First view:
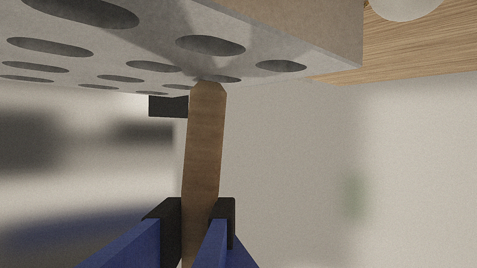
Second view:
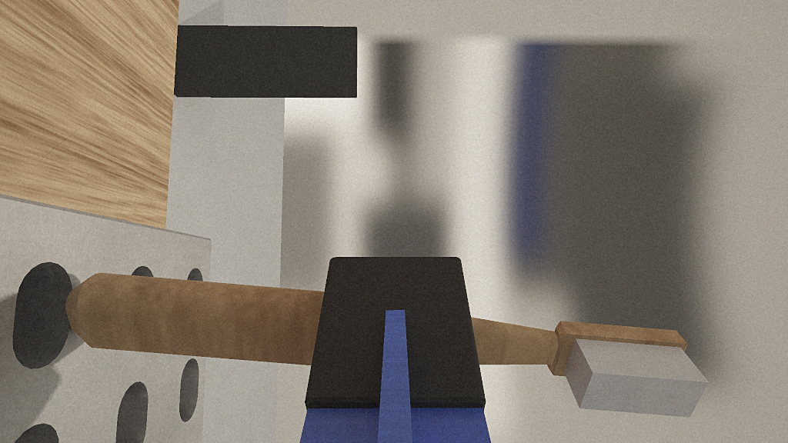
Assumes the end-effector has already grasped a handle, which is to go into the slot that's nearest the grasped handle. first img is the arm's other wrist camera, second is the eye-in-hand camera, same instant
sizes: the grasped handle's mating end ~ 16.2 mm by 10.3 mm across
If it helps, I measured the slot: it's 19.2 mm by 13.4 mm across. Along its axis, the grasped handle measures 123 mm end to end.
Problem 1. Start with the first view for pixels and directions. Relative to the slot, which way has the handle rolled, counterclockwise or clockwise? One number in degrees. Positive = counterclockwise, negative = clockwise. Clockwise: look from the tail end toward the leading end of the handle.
33

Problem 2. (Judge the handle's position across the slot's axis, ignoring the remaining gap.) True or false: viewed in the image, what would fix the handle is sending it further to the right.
True

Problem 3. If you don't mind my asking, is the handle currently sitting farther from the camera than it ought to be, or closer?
farther

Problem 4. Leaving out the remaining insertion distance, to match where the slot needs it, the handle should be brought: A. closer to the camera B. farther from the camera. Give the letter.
A

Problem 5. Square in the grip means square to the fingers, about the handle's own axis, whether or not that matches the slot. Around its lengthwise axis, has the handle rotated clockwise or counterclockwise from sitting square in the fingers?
Clockwise

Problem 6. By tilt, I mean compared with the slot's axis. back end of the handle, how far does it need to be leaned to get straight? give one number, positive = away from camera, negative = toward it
+3°

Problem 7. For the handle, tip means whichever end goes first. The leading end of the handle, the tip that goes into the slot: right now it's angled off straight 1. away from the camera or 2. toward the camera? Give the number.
1

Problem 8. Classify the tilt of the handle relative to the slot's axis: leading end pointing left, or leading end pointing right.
Right
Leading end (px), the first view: (209, 82)
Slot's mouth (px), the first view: (220, 79)
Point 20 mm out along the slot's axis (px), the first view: (220, 126)
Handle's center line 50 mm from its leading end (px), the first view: (199, 196)
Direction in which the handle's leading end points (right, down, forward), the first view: [0.08, -1.00, 0.05]
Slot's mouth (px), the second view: (44, 314)
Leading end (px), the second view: (78, 308)
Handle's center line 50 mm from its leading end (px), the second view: (325, 329)
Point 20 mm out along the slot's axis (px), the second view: (155, 313)
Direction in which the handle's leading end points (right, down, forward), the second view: [-1.00, -0.09, -0.01]
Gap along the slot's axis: 0.6 mm
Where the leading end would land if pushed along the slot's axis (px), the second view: (76, 309)
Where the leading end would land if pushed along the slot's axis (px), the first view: (209, 81)

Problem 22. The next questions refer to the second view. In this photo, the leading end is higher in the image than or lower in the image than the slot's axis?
Higher

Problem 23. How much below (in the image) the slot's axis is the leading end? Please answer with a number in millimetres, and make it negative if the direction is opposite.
-1.0
